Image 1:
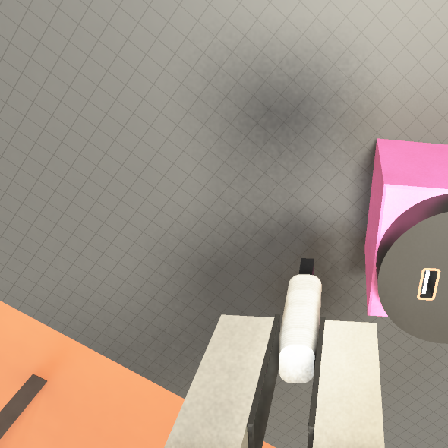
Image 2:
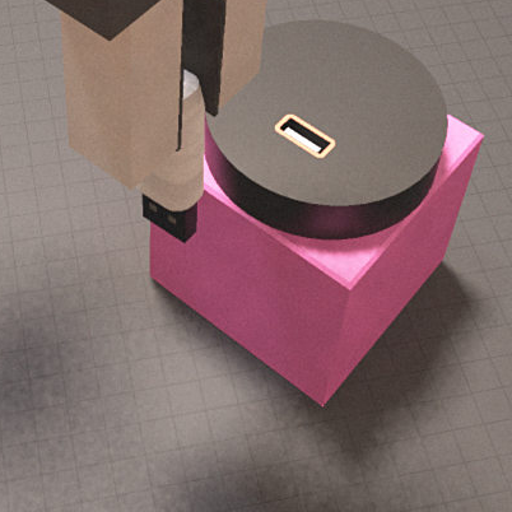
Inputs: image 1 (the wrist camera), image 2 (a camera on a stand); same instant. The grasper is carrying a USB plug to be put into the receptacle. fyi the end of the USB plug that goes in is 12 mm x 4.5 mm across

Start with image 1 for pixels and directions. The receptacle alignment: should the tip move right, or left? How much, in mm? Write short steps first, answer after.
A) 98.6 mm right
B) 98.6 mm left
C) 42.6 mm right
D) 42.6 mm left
Tip at (307,273), receptacle at (428,284)
Gap along the axis ≈ 5.7 mm
Pushed straight in, it lands at (308,264)
Its miss has a component of 118.4 px left
Scale that way ≈ 2.78 px/mm
Offset = 118.4 / 2.78 = 42.6 mm
Answer: C

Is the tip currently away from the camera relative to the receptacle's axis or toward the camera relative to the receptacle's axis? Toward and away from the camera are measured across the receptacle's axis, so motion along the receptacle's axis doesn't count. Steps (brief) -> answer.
Image 1: tip at (307,273), receptacle at (428,284)
Image 2: tip at (169,224), receptacle at (304,135)
Let g be the gap along the axis, d the offset away from image 1's camera, and s the offset to the right in image 1
s ≈ -42.6 mm
In image 1 it looks -13.0 mm out along the axis: 0.61 g + 0.77 d + 0.18 s = -13.0
In image 2 it looks -23.8 mm out along the axis: 0.64 g - 0.27 d + 0.72 s = -23.8
Solving: g = 5.9 mm, d = -11.6 mm
Answer: Toward

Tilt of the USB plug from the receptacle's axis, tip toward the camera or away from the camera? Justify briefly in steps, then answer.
Tip at (307,273)
30 mm back along its center line: (300,329)
If it were straight, that would be at (296,335)
The difference has a component of 5.3 px toward the camera
At about 2.78 px/mm, that's 5.3 / 2.78 = 1.9 mm
Its rear end leans asin(1.9 / 30) = 4° that way, so its tip points away from the camera
Answer: Away

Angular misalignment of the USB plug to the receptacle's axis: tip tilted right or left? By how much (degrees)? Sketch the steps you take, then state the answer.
Tip at (307,273)
30 mm back along its center line: (300,329)
If it were straight, that would be at (296,335)
The difference has a component of 5.6 px right
At about 3.61 px/mm, that's 5.6 / 3.61 = 1.6 mm
Its rear end leans asin(1.6 / 30) = 3° that way, so its tip points left
Answer: Left, 3°
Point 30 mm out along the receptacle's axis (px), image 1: (444,344)
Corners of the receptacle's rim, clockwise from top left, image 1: (424,270), (438,271), (432,298), (419,297)
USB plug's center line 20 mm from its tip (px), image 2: (168,161)
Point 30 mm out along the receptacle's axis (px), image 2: (318,49)
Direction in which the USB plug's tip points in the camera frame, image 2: [0.00, 0.75, 0.66]
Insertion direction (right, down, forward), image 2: [-0.03, 0.70, 0.71]
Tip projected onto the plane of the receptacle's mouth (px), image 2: (169,239)
